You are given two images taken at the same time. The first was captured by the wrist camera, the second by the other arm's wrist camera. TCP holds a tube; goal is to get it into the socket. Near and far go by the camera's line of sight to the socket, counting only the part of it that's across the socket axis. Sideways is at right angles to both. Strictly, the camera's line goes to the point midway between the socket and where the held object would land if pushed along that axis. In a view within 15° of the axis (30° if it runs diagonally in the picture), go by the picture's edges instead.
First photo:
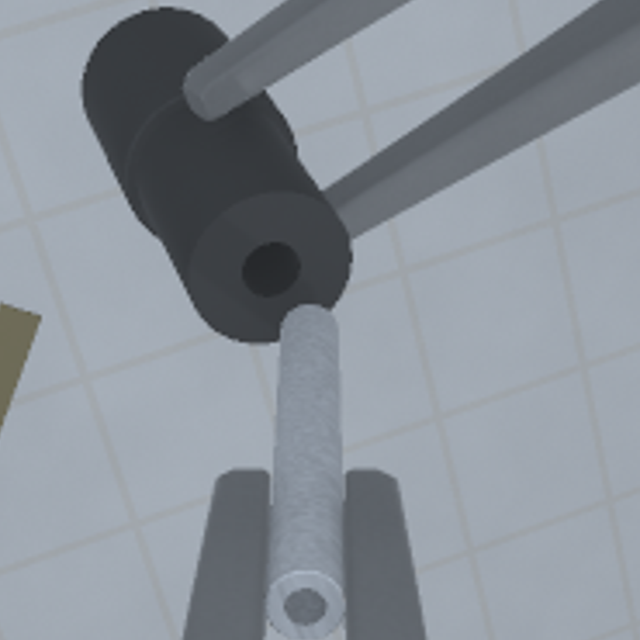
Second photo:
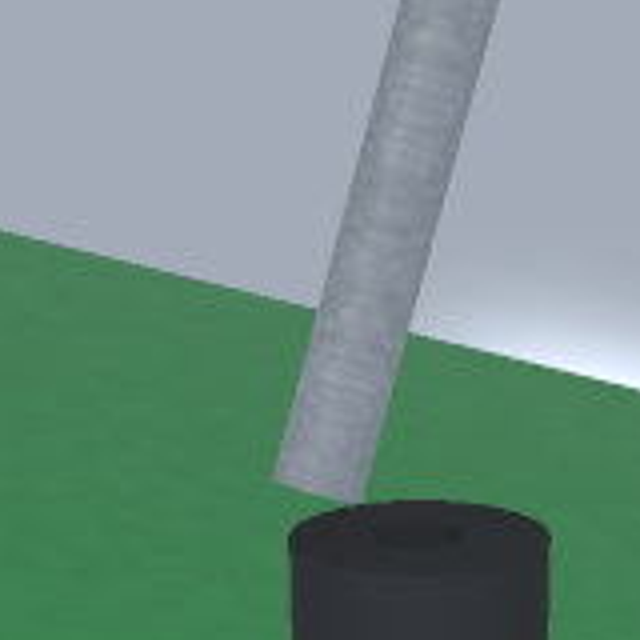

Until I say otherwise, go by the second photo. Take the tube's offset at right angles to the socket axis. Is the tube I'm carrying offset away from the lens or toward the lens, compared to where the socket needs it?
It's offset toward the lens.
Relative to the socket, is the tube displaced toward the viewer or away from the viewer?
Toward the viewer
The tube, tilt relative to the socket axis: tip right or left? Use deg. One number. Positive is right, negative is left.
-16.2
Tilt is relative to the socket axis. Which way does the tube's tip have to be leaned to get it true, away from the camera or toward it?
Away
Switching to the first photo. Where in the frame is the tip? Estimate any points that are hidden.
(309, 331)
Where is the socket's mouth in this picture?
(271, 269)
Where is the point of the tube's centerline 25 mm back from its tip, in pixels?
(308, 416)
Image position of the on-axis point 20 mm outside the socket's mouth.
(323, 357)
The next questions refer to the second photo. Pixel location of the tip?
(316, 492)
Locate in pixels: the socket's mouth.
(419, 535)
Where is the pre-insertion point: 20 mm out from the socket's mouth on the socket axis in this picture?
(419, 266)
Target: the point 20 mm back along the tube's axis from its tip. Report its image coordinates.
(388, 225)
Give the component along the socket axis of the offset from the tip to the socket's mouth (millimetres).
3.7
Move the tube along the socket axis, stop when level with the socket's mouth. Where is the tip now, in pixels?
(317, 539)
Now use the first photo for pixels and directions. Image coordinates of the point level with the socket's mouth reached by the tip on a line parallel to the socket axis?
(300, 316)
